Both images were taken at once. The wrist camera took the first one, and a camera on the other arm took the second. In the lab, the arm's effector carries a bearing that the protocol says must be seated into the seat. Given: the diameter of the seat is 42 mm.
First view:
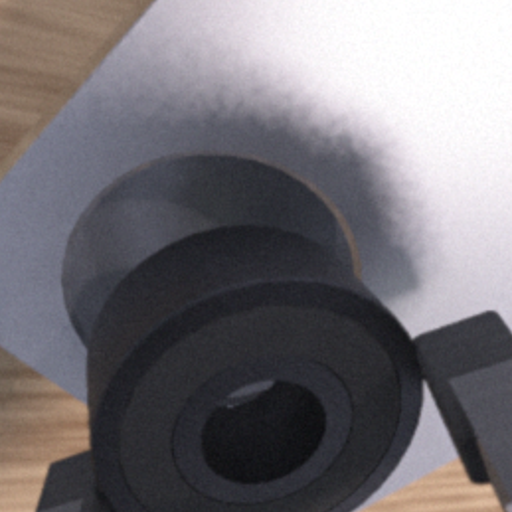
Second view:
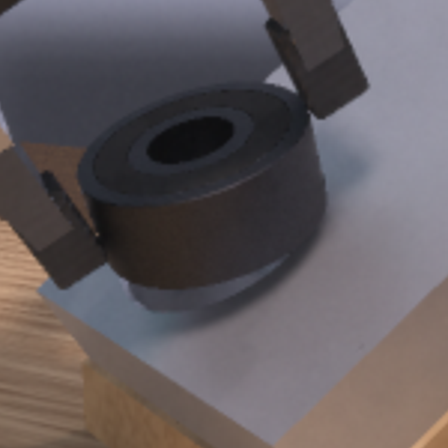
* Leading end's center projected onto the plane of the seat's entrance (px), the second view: (230, 247)
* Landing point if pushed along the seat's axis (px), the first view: (230, 334)
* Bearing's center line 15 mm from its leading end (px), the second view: (192, 147)
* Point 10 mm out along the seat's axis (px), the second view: (195, 189)
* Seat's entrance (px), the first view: (210, 295)
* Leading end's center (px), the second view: (213, 221)
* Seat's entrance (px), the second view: (219, 229)

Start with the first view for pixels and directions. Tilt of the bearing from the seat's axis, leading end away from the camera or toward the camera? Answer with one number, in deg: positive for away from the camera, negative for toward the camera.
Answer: 5
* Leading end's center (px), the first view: (231, 362)
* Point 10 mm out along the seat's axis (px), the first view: (210, 335)
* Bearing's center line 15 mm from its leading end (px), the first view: (261, 427)
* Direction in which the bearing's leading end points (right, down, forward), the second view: [0.27, 0.72, 0.64]

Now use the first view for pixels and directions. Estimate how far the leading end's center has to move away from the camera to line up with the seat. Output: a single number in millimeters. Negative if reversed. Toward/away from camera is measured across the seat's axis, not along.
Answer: -7.1

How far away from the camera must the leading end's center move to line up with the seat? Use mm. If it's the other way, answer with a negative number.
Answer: -7.1
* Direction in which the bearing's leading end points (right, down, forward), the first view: [-0.19, -0.46, 0.87]
